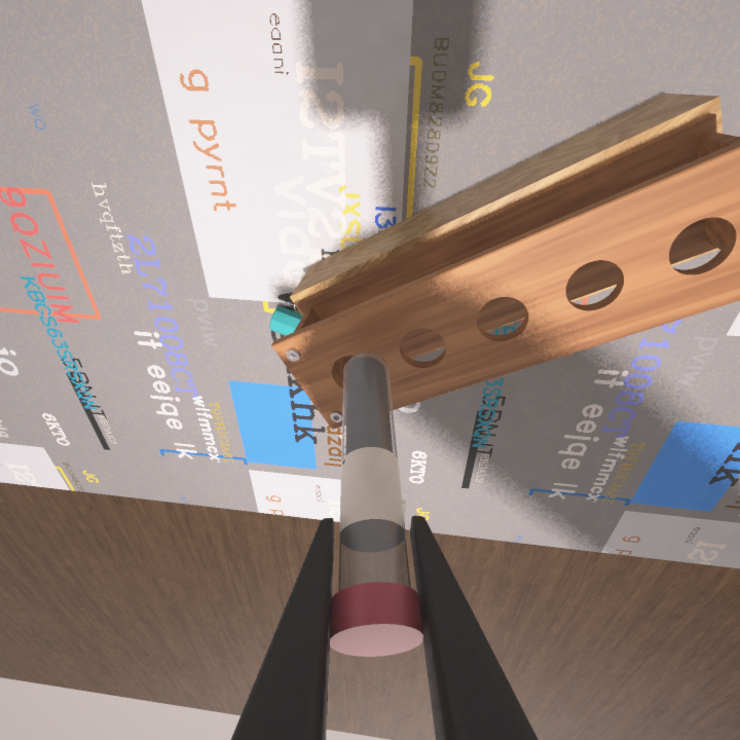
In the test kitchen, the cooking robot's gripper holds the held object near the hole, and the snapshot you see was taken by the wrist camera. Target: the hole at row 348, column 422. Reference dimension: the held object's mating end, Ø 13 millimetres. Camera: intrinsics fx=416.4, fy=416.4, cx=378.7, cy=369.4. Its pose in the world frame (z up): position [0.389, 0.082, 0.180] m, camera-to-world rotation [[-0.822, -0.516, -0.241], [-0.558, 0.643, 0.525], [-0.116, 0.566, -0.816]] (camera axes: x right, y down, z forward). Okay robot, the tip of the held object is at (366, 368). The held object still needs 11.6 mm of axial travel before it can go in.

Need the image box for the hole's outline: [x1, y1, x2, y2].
[399, 328, 446, 368]

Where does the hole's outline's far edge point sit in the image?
(418, 367)

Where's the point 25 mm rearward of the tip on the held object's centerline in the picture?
(368, 434)

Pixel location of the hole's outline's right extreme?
(445, 352)

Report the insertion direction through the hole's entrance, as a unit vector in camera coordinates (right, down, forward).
[0.12, -0.57, 0.82]

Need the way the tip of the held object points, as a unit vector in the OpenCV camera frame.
[-0.05, -0.65, 0.76]

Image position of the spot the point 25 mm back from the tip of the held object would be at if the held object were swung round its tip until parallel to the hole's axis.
(351, 426)

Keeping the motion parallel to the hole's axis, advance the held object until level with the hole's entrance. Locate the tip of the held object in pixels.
(371, 347)

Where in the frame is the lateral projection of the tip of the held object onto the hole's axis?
(421, 370)

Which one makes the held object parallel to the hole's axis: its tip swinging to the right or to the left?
Right

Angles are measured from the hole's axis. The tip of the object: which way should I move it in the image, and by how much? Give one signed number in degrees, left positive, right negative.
-10°

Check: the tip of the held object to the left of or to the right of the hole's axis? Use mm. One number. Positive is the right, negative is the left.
-16

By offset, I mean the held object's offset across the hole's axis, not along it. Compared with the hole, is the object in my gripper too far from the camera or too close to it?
It's too far from the camera.

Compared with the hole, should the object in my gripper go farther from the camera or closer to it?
It should go closer to the camera.

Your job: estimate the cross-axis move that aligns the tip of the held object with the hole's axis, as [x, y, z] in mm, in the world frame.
[-12.8, -9.6, 0.0]

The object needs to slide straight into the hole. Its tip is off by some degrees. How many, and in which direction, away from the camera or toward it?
5 degrees, toward the camera.

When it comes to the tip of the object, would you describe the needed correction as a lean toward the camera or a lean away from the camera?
Away

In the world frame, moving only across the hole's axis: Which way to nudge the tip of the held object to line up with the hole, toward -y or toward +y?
-y

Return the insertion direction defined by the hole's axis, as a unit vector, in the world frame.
[0.00, 0.00, -1.00]

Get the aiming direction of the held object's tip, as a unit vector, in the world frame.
[0.19, 0.01, -0.98]
